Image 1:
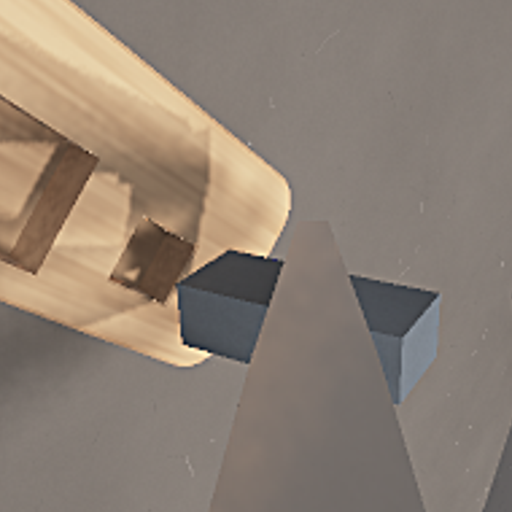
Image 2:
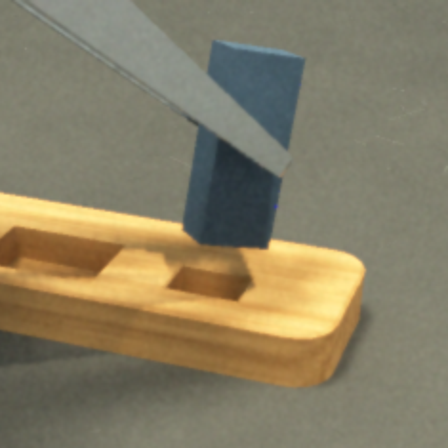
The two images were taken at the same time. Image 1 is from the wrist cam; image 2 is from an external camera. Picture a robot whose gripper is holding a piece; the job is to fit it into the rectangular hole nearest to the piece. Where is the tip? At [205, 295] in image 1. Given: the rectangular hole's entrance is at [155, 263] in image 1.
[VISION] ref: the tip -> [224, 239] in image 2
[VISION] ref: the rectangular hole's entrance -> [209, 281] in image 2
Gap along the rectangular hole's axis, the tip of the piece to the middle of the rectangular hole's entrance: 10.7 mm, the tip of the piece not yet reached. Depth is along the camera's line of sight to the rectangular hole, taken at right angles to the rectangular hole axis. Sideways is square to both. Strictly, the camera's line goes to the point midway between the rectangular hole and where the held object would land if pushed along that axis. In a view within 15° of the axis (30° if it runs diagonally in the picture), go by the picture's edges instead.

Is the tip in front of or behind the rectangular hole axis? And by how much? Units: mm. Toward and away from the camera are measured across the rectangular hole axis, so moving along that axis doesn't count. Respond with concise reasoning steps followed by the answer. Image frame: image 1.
Image 1: tip at [205, 295], rectangular hole at [155, 263]
Image 2: tip at [224, 239], rectangular hole at [209, 281]
Let g be the gap along the axis, d the offset away from image 1's camera, and s the offset downward in image 1
s ≈ 0.5 mm
In image 1 it looks 10.2 mm out along the axis: 0.76 g + 0.65 d = 10.2
In image 2 it looks 2.9 mm across the axis (right is positive): 0.94 d - 0.33 s = 2.9
Solving: g = 10.6 mm, d = 3.3 mm
Final answer: behind, 3.3 mm
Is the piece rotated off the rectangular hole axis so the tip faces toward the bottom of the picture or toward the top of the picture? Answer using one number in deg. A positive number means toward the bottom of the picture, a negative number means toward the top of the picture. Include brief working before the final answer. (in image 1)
Tip at [205, 295]
30 mm back along its center line: [368, 335]
If it were straight, that would be at [346, 375]
The difference has a component of 45.7 px toward the top of the picture
At about 6.61 px/mm, that's 45.7 / 6.61 = 6.9 mm
Its back end leans asin(6.9 / 30) = 13° that way, so its tip points toward the bottom of the picture
Final answer: 13
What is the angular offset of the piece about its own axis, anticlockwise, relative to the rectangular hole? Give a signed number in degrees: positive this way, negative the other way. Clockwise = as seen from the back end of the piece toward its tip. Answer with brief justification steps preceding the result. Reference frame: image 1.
Across its tip, its midline runs from [203, 265] to [208, 325]
Matched to the rectangular hole, that would run from [215, 264] to [195, 327]
So it's rolled about 39° anticlockwise
Final answer: 39
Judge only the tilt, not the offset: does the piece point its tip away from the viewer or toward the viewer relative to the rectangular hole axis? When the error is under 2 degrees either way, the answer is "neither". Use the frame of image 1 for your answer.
toward
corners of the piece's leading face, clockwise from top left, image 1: [176, 283], [229, 249], [232, 306], [181, 344]
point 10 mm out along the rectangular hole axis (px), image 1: [194, 285]
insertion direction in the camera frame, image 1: [-0.76, -0.34, 0.55]
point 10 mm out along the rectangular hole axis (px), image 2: [211, 239]
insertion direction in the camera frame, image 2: [-0.04, 0.82, 0.57]
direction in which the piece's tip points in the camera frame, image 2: [-0.17, 0.91, 0.39]
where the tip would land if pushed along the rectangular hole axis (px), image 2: [222, 285]
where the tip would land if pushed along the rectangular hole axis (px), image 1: [164, 271]
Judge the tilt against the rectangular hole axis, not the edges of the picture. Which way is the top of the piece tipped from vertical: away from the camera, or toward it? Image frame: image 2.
away
